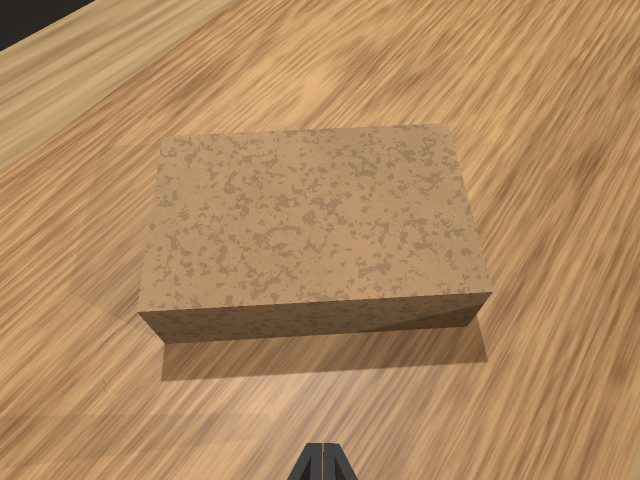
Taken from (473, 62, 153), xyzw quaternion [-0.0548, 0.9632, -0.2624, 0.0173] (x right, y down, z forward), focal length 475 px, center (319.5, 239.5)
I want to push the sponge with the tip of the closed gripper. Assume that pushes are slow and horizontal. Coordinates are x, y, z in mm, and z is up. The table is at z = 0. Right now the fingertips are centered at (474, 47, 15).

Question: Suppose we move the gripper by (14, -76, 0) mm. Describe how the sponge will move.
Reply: It slides along with almost no turn.

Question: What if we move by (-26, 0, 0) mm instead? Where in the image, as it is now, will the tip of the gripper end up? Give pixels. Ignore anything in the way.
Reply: (420, 465)
